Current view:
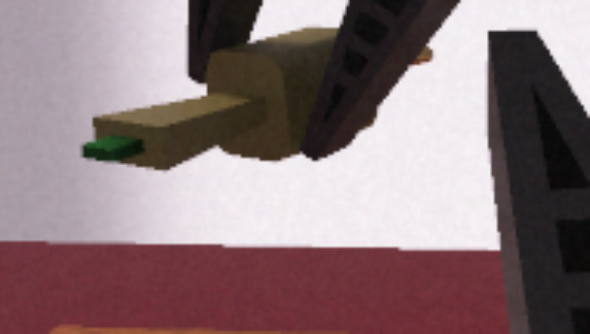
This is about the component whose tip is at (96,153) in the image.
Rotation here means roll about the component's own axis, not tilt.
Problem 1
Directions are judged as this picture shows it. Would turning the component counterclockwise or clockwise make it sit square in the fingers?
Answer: clockwise
